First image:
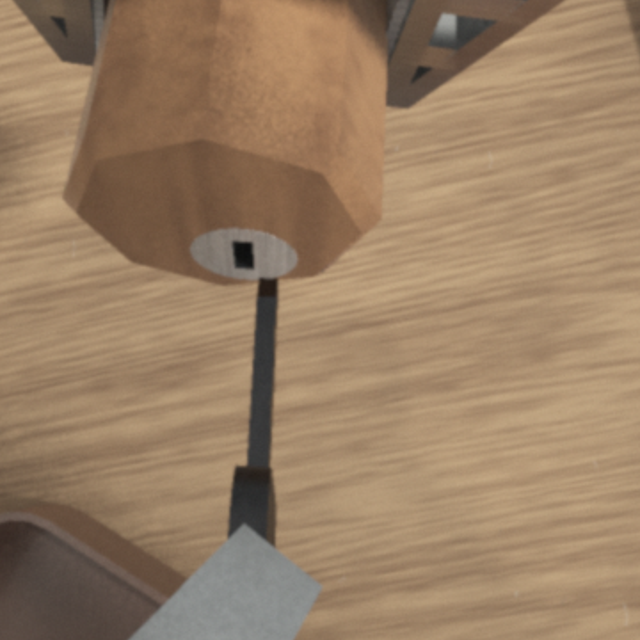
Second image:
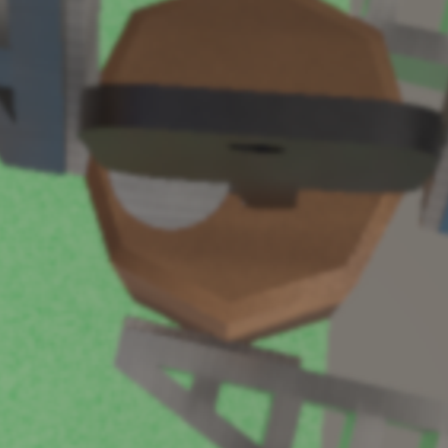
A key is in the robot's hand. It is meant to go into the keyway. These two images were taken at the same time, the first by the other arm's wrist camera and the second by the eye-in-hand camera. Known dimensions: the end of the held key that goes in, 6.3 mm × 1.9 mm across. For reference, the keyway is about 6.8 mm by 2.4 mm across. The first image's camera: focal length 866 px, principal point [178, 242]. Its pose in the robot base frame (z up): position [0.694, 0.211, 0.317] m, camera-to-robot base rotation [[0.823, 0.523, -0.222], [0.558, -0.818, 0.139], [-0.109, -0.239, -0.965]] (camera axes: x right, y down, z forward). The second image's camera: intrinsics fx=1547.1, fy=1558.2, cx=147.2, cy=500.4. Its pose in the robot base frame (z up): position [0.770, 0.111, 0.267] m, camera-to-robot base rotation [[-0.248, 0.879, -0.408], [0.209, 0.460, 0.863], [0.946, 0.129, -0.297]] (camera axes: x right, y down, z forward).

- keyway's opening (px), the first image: [243, 255]
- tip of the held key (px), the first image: [268, 281]
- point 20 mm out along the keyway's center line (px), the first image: [223, 425]
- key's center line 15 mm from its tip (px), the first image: [261, 429]
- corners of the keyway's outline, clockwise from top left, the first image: [231, 240], [253, 241], [254, 269], [234, 268]
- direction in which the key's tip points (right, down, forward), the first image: [0.09, -0.89, 0.44]
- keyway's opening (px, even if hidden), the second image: [171, 165]
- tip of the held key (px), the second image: [263, 199]
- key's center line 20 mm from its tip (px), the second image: [261, 168]
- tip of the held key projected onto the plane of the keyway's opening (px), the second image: [261, 212]
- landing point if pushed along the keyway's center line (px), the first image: [275, 216]
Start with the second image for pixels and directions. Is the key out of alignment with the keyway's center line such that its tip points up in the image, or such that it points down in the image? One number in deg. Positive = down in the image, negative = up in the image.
-2
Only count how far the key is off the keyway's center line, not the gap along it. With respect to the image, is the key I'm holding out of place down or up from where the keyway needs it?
down
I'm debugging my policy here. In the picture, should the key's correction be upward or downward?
Upward
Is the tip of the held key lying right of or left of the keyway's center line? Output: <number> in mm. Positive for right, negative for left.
8.9
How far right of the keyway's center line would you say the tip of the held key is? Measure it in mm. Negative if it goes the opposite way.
8.9
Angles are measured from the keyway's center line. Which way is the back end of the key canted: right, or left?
It's canted left.
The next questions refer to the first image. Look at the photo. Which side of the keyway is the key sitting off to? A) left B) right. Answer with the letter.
B
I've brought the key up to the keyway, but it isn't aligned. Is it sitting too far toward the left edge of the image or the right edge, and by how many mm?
The right edge, 3.0 mm
